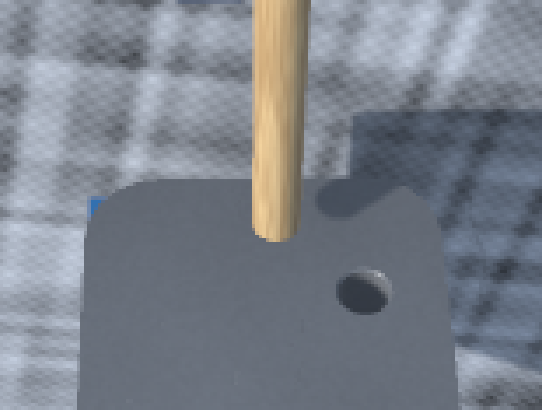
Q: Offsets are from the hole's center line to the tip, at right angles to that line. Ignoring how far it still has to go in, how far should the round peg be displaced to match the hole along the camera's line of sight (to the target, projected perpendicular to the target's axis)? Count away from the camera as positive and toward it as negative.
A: -5 mm

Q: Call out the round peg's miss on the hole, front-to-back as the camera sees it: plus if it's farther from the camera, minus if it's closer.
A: +5 mm

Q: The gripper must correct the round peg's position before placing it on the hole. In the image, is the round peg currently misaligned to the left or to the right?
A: To the left
